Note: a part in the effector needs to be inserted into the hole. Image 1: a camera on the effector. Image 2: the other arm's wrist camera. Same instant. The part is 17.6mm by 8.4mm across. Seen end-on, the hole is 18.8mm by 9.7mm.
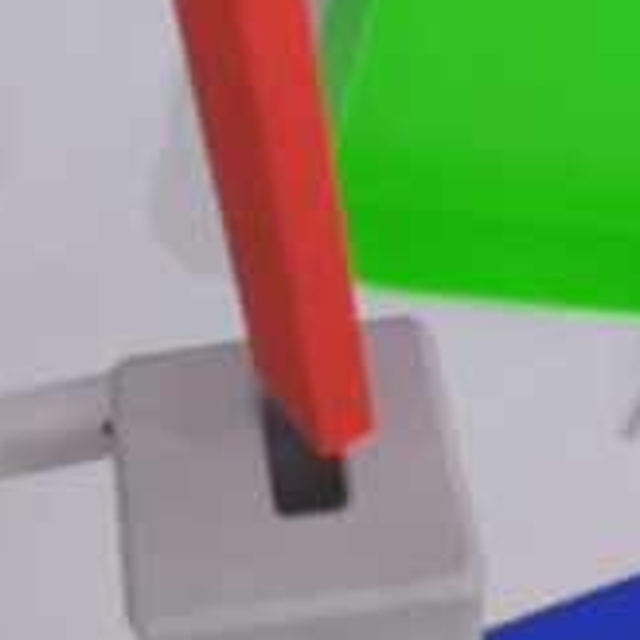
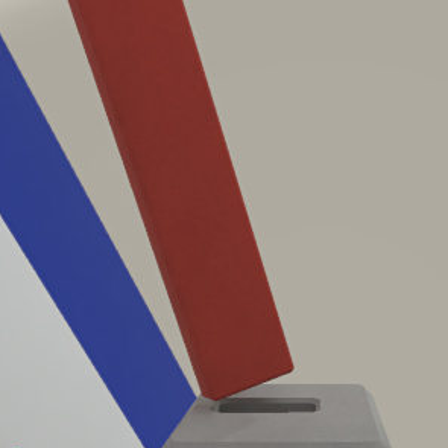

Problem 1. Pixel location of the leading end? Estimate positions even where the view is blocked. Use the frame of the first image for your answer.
(313, 399)
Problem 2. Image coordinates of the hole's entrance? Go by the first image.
(300, 438)
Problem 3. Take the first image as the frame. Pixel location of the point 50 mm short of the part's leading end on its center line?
(258, 115)
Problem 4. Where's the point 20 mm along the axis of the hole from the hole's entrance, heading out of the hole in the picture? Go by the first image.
(287, 377)
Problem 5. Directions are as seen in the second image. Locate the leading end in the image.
(249, 384)
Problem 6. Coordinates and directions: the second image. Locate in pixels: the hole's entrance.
(266, 404)
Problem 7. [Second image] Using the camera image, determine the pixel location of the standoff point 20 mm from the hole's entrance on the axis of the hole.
(264, 299)
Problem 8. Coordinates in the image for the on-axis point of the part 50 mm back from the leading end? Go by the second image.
(164, 120)
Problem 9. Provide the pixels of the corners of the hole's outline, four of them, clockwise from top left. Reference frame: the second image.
(220, 398), (315, 398), (316, 411), (213, 411)
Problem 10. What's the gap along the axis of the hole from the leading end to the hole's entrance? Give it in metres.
0.003 m
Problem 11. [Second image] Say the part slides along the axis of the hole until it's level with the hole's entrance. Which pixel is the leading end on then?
(249, 401)
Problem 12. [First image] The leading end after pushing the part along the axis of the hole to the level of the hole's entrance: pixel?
(315, 409)
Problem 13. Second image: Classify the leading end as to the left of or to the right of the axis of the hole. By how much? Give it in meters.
left, 0.003 m
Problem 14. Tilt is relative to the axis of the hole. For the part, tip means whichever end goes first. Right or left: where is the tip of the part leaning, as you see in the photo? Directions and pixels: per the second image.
right
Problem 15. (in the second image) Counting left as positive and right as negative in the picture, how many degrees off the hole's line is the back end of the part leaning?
16°
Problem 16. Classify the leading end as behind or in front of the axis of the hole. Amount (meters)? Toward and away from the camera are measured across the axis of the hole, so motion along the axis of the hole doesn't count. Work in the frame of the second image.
behind, 0.003 m
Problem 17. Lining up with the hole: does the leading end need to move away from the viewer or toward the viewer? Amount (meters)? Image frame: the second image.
toward, 0.003 m
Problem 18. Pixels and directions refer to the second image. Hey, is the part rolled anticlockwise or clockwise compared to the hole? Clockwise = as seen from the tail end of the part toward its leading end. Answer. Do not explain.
anticlockwise
